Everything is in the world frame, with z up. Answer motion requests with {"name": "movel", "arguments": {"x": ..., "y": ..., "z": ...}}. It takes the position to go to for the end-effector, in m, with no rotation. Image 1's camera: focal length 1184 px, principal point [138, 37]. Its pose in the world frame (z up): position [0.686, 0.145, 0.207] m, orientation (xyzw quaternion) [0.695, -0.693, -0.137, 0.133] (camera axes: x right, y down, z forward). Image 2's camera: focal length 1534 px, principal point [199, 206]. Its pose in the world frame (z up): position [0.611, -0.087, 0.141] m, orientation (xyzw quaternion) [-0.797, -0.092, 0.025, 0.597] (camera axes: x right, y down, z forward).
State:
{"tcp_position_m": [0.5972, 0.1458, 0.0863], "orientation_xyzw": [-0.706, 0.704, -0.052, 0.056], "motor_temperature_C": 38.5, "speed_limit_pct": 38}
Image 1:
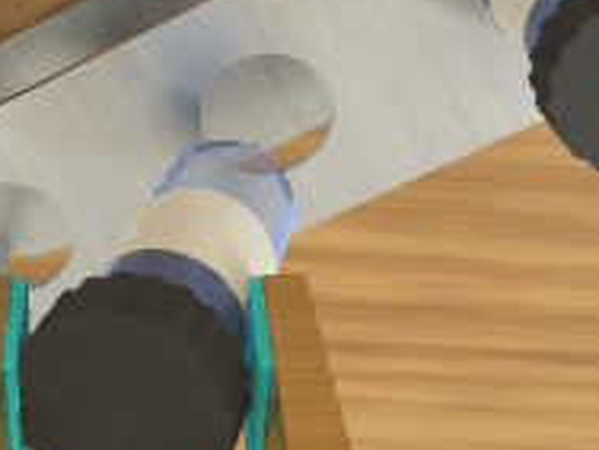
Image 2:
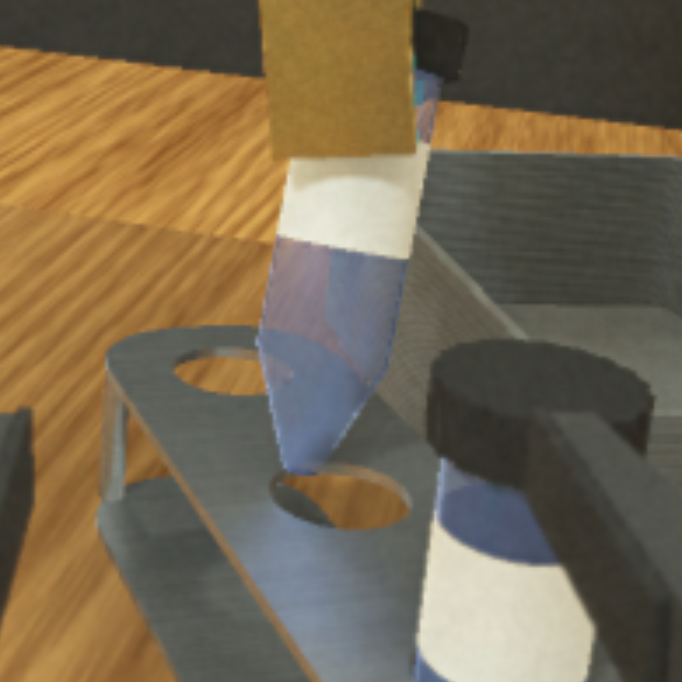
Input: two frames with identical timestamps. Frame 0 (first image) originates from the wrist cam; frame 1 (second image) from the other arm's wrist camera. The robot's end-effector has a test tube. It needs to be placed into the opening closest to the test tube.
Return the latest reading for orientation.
[-0.706, 0.704, -0.052, 0.056]
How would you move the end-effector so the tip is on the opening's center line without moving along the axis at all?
{"name": "movel", "arguments": {"x": 0.6037, "y": 0.1436, "z": 0.0863}}
